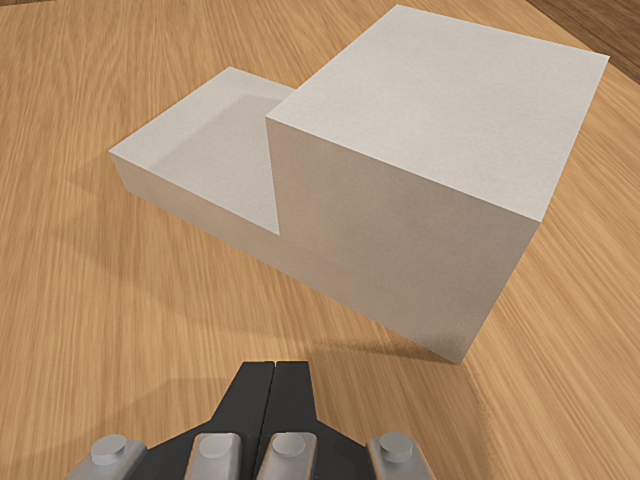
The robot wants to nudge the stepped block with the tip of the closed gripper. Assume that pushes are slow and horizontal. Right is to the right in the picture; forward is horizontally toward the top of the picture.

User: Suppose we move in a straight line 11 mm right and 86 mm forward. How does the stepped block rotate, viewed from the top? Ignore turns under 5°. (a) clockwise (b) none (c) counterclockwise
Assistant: a

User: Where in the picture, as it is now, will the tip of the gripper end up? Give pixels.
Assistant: (324, 144)

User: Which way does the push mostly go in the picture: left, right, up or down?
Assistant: up

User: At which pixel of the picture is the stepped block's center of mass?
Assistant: (368, 170)
